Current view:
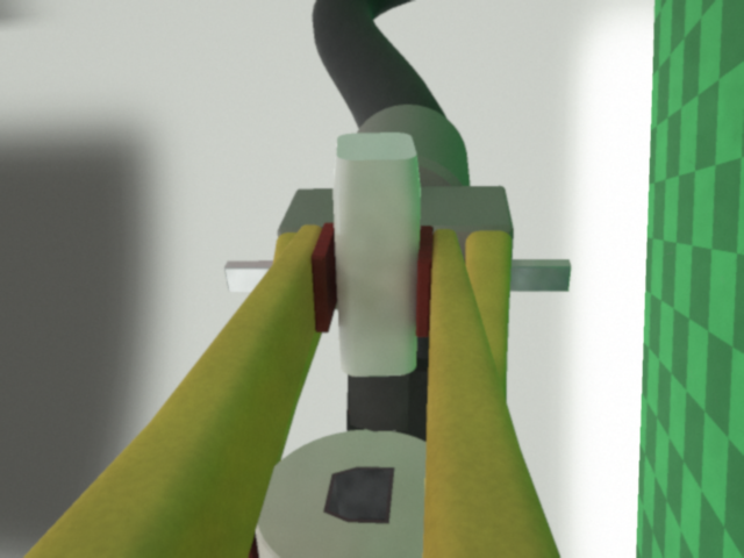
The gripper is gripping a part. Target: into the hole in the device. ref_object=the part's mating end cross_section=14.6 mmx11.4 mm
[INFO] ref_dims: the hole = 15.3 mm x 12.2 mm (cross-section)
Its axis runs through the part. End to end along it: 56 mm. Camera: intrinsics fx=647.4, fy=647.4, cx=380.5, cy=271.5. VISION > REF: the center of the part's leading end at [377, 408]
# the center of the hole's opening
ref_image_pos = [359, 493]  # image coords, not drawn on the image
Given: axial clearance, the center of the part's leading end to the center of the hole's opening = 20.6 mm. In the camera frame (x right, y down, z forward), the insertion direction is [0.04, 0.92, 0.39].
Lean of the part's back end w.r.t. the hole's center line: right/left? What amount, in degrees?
1.8° right
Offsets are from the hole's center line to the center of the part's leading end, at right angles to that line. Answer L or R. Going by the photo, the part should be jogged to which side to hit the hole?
L
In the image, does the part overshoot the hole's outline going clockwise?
No.
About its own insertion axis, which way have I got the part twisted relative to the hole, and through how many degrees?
Counterclockwise, through 7.2 degrees.
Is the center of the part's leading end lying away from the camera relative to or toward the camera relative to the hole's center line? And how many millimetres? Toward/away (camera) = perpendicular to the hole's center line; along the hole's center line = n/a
1.5 mm away
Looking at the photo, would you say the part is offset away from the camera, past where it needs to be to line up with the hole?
Yes
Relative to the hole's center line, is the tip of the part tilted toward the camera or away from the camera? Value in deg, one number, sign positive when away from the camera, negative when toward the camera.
5.3
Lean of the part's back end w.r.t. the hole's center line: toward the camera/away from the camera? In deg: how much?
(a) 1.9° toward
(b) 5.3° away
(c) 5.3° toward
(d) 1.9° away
c
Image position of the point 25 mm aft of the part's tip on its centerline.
[376, 305]
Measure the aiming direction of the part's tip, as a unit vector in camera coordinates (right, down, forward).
[0.00, 0.88, 0.47]
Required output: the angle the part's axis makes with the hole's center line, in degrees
5.6
